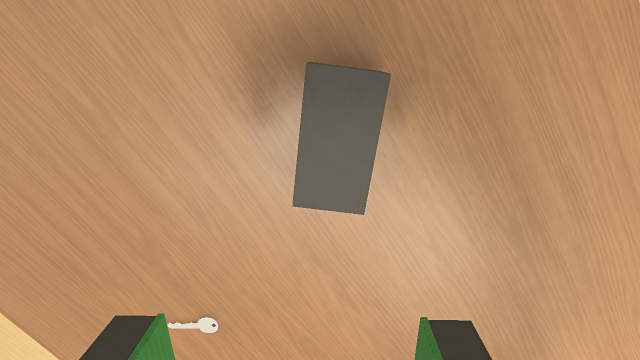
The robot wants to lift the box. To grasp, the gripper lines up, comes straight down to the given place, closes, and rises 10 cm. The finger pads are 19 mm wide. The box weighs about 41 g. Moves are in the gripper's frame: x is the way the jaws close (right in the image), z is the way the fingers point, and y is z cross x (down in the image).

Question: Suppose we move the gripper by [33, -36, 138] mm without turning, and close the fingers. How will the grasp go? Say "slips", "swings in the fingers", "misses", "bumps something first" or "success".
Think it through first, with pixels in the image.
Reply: Open fingertips: [309, 121] and [418, 121]
Their height above the table: 19 mm
Way in: a finger hits the box at [307, 142].
Answer: bumps something first
